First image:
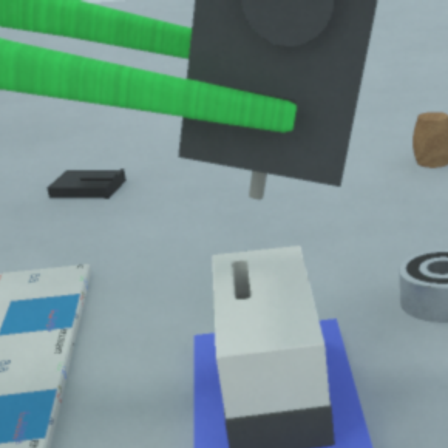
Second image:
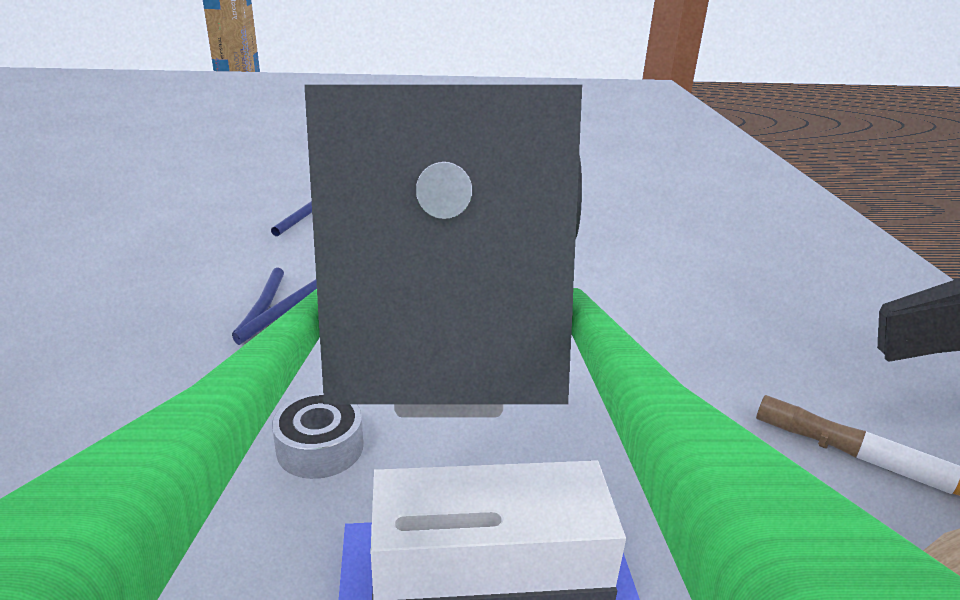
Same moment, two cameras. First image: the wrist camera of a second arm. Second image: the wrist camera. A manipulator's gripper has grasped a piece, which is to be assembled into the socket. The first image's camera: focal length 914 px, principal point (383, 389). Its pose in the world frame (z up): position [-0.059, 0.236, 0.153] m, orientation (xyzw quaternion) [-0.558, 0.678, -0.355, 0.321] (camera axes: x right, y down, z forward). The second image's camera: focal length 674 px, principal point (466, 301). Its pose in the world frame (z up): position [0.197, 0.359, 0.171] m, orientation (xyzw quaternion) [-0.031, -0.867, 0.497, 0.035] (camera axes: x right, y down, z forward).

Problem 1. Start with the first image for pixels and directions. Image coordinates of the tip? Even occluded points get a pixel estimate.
(257, 184)
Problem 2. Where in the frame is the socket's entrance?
(241, 278)
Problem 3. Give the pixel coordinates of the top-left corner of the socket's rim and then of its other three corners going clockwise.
(231, 260), (246, 258), (251, 297), (234, 299)
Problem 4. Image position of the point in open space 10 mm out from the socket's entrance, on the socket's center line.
(236, 246)
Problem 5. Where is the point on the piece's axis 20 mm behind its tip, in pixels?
(268, 112)
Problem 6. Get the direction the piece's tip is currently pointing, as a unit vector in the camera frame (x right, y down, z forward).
[-0.21, 0.85, 0.49]
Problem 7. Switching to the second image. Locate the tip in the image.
(448, 414)
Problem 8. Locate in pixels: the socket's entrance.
(448, 520)
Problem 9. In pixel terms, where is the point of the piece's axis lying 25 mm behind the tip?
(448, 314)
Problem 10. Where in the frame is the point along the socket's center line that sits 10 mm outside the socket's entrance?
(449, 491)
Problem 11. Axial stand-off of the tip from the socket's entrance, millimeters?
27.8 mm
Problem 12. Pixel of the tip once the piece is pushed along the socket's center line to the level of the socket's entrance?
(447, 496)
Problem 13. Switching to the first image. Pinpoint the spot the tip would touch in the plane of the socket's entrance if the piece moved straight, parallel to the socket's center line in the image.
(268, 275)
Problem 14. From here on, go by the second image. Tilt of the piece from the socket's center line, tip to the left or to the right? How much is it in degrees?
right, 2°
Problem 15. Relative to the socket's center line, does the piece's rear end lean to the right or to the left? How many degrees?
left, 2°
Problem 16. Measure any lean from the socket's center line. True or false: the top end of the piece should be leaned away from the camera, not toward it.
False
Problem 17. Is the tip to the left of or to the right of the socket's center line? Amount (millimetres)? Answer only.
left, 0.5 mm
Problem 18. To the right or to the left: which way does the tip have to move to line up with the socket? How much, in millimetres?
right, 0.5 mm
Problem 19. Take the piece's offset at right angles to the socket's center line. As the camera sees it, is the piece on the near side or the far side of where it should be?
the far side
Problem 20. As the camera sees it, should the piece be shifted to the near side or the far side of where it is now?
the near side
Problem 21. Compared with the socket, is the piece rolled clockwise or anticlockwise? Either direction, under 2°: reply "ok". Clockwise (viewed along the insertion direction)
clockwise
